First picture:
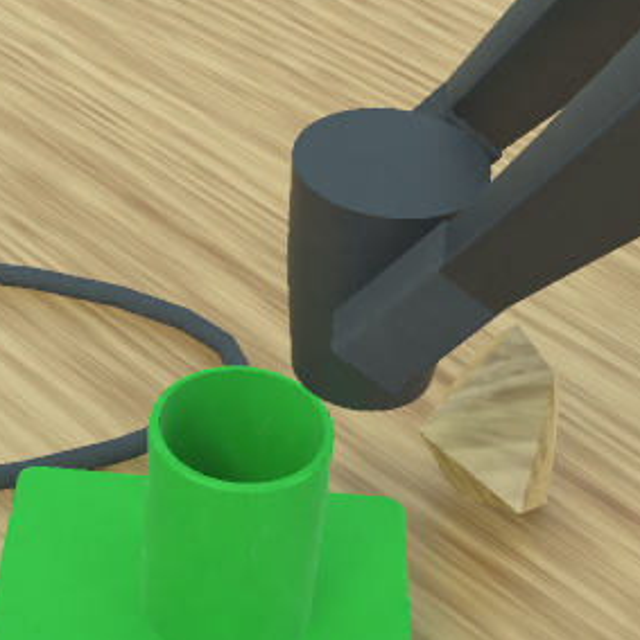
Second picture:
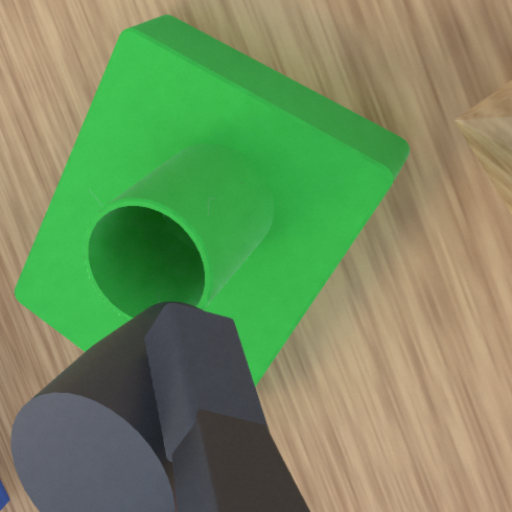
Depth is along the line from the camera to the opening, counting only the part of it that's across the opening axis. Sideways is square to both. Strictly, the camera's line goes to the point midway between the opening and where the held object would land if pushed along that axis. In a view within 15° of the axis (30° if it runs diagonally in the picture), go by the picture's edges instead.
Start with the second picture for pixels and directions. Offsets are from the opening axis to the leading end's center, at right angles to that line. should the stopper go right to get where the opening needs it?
no
